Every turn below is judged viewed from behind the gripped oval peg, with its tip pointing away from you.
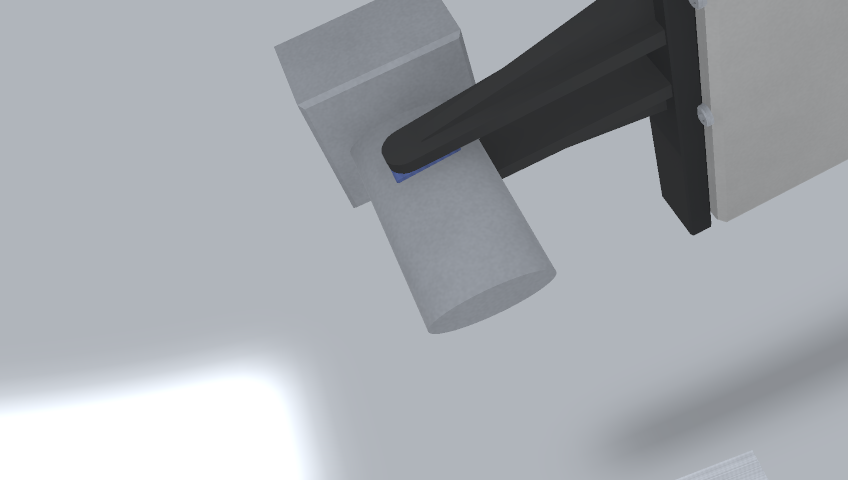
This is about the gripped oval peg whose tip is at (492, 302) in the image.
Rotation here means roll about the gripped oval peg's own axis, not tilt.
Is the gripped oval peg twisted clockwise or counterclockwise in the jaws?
counterclockwise

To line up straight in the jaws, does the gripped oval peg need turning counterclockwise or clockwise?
clockwise
